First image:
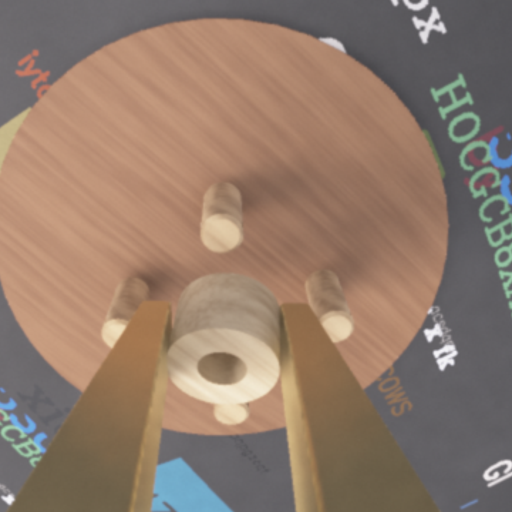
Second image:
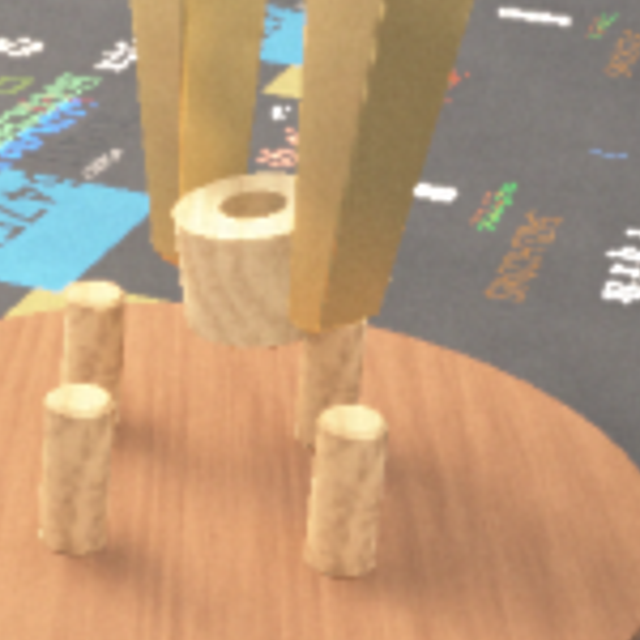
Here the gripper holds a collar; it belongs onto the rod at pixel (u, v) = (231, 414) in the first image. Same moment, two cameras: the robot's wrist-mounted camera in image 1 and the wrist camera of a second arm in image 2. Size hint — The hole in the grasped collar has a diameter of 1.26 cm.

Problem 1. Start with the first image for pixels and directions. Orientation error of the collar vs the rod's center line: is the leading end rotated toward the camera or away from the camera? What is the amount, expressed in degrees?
toward, 9.8°
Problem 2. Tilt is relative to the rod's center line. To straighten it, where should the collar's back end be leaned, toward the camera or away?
It should be leaned toward the camera.
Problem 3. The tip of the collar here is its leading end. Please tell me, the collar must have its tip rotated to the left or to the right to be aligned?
To the left.
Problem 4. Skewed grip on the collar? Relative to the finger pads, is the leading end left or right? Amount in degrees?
right, 4.4°
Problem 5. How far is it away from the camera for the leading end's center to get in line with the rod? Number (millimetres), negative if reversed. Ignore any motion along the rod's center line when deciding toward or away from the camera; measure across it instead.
43.5
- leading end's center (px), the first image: [228, 312]
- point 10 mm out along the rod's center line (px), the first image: [232, 435]
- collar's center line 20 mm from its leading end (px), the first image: [222, 365]
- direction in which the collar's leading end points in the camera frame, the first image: [0.08, -0.51, 0.85]
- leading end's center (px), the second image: [265, 311]
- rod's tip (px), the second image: [80, 396]
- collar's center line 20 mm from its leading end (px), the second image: [254, 211]
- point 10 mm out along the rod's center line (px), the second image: [83, 341]
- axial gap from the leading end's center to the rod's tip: 5.0 mm
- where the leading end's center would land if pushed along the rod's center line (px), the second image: [262, 336]
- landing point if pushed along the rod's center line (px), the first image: [228, 303]
